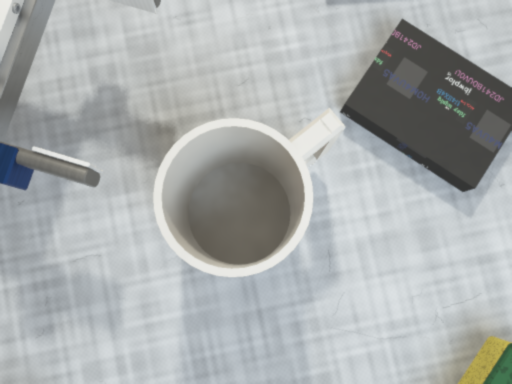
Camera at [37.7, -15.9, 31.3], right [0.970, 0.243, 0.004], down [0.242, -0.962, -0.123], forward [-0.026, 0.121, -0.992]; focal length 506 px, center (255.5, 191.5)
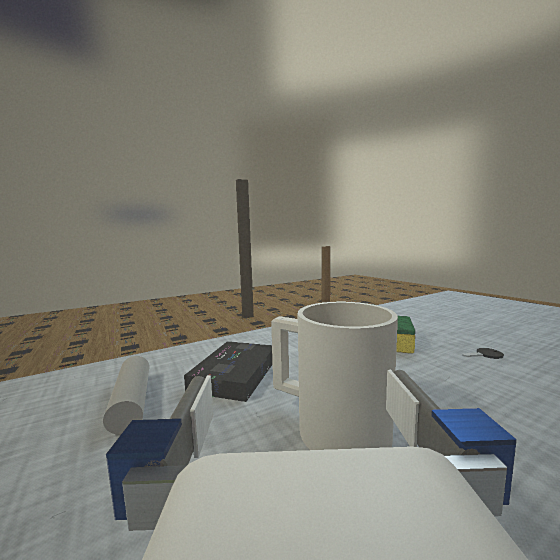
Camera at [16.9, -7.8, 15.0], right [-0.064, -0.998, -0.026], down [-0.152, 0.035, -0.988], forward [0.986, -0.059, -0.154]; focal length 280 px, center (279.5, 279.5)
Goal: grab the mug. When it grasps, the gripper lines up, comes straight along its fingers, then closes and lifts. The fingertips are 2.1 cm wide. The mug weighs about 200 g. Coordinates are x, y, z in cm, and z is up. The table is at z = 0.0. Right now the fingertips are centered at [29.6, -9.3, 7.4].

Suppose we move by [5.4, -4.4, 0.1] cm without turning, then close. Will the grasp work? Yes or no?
Yes

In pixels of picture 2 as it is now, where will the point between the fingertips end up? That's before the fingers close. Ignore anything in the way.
[351, 344]

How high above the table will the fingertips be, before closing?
7.4 cm
